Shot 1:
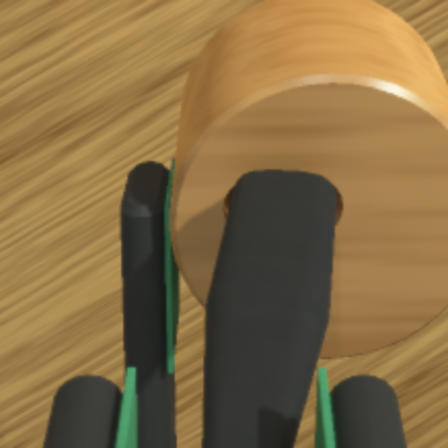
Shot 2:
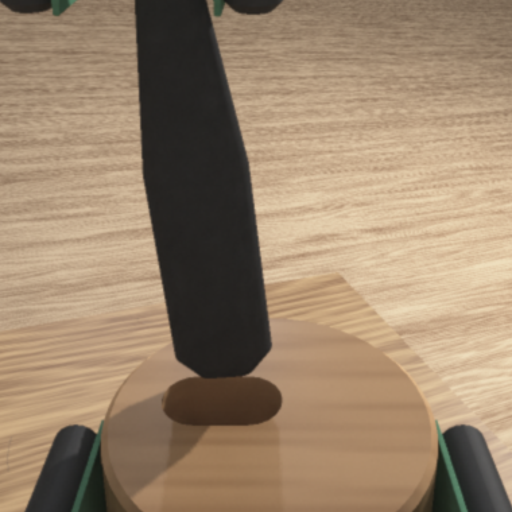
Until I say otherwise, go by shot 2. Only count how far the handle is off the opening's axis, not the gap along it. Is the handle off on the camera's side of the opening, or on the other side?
the other side

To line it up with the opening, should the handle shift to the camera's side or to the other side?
the camera's side

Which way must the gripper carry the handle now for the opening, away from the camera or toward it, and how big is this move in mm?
Toward the camera, 5 mm.

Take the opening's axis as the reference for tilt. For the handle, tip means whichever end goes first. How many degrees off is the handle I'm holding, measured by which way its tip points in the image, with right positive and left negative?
6°

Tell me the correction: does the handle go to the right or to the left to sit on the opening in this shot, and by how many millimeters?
To the left, 1 millimeter

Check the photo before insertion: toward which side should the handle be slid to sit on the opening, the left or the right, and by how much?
The left, 1 mm

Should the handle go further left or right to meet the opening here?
left

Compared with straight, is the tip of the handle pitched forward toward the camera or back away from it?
The tip is pitched forward toward the camera.

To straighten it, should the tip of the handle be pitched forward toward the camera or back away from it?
The tip should be pitched back away from the camera.

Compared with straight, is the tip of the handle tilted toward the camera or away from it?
The tip is tilted 3° toward the camera.
